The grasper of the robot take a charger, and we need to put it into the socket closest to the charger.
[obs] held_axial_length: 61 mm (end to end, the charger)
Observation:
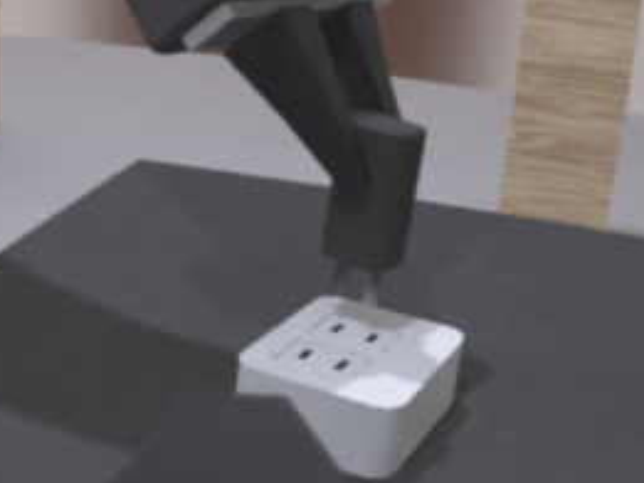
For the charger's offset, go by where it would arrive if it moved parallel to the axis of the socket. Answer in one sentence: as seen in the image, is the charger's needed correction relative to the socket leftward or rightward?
Its needed correction is rightward.
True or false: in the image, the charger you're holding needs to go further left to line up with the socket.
False
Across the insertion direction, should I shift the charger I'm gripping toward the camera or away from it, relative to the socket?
I should shift it toward the camera.
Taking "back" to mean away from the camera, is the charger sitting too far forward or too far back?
too far back
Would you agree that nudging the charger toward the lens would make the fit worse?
No
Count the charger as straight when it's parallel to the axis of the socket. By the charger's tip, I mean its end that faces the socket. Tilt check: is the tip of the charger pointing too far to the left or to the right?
left
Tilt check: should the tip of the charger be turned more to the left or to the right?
right
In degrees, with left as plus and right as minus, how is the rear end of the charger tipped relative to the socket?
-3°
